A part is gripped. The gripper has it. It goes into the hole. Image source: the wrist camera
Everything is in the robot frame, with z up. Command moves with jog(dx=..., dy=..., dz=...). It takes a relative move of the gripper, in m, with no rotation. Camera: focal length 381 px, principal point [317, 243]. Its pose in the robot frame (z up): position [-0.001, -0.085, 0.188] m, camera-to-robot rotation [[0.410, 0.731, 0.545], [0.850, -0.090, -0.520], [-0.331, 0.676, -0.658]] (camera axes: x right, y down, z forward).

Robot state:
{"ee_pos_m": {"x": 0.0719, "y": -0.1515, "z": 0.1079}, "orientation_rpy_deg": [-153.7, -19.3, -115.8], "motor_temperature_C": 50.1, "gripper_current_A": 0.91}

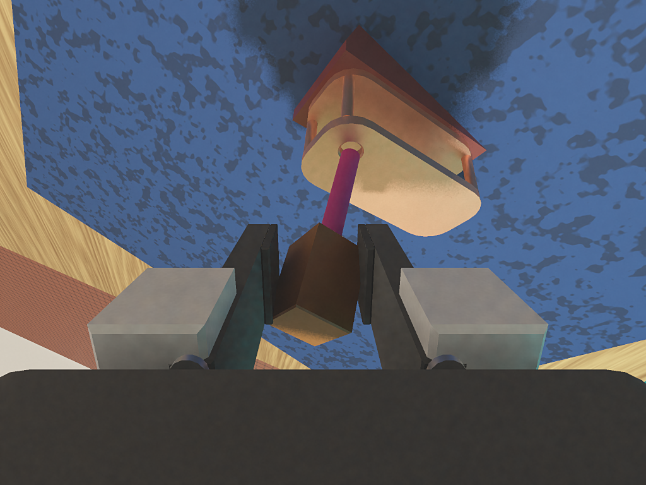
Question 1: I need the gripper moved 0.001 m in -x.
jog(dx=-0.0010, dy=0.0000, dz=0.0000)

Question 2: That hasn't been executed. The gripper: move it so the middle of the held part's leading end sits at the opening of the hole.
jog(dx=-0.0008, dy=0.0000, dz=-0.0015)
